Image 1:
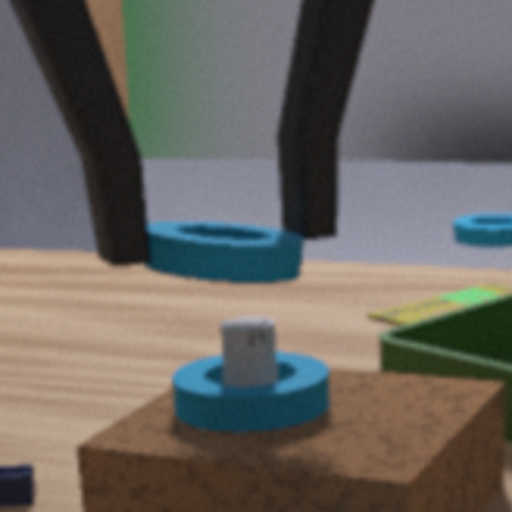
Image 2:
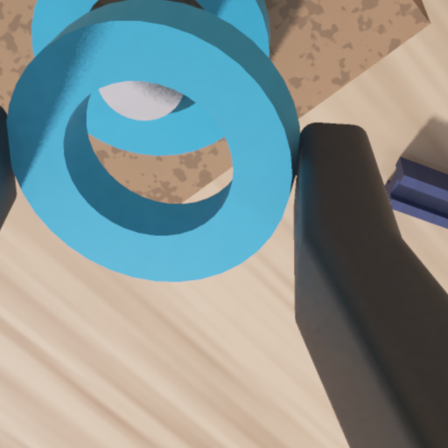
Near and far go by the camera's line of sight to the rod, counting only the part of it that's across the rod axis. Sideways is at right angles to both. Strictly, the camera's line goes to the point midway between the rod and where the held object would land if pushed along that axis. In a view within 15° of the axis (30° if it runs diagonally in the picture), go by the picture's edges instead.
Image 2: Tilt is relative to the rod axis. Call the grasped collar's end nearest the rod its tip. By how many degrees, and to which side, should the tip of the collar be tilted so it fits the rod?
8° to the left

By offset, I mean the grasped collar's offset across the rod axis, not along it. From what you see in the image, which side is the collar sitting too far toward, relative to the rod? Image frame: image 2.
The right
